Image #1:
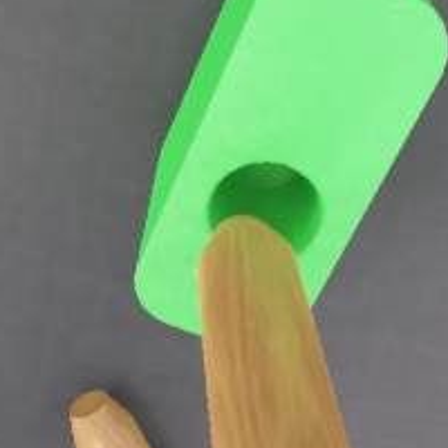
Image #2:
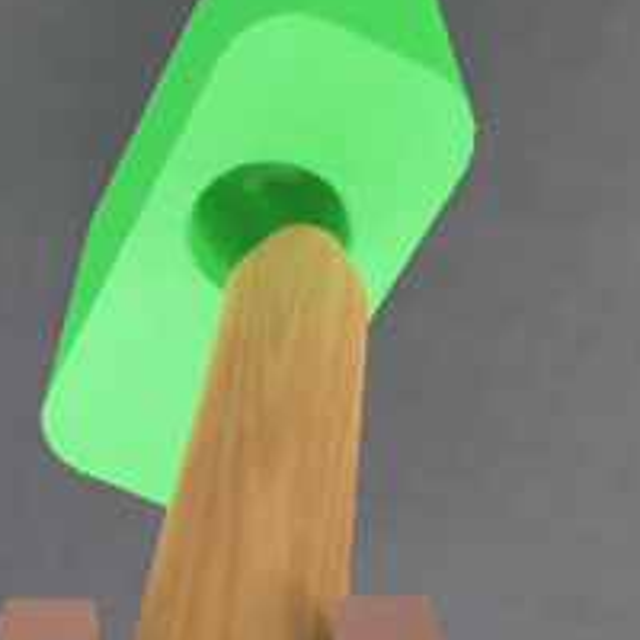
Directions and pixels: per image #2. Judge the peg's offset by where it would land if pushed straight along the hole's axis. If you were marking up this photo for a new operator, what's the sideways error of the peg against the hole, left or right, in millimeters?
Right, 5 mm
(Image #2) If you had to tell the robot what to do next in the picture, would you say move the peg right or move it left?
I'd say move it left.
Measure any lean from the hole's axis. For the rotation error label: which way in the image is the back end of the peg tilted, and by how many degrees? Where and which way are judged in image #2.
Left, 5°
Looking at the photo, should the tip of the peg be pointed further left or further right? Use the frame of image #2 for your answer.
It should be pointed further left.
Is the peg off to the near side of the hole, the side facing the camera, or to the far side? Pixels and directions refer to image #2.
near
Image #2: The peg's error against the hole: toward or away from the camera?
Toward
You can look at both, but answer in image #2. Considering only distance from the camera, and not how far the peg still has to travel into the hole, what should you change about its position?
Move it farther from the camera
